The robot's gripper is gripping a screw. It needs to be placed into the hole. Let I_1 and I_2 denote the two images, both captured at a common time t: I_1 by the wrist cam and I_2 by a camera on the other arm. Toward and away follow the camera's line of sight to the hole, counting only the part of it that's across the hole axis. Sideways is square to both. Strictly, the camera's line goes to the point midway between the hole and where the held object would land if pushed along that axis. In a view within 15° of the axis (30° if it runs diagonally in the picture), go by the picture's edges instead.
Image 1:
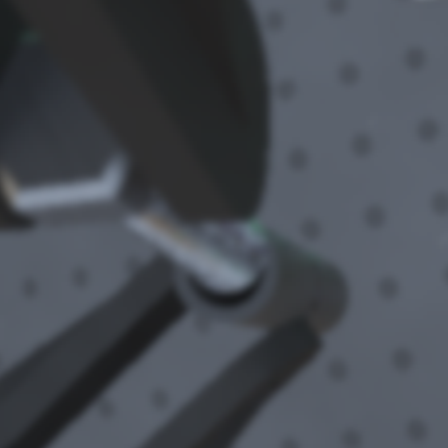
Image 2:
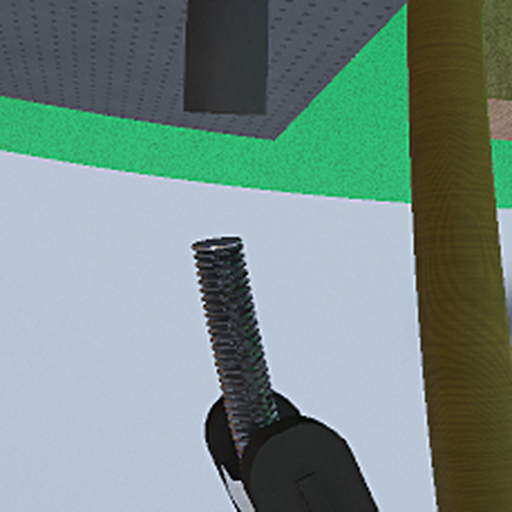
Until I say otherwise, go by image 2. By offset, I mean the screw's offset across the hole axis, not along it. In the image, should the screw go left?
No
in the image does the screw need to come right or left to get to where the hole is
right
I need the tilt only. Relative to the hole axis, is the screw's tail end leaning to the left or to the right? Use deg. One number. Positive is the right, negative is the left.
8
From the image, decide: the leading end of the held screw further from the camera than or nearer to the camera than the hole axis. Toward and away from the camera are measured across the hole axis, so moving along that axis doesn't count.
further
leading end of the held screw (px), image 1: x=230, y=250
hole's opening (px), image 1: x=225, y=268
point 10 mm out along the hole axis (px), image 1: x=203, y=260
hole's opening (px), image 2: x=224, y=113
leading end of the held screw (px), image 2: x=216, y=241
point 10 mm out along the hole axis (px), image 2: x=224, y=185
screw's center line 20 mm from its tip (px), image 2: x=242, y=369
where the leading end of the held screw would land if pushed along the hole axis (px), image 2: x=216, y=113
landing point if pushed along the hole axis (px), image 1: x=269, y=265
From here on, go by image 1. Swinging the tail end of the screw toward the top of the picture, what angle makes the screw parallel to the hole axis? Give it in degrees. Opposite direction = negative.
-8
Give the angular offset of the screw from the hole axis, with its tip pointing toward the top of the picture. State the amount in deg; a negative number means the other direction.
-8
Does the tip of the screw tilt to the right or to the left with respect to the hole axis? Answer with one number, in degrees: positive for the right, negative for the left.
3
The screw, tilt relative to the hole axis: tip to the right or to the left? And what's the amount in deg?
3 degrees right
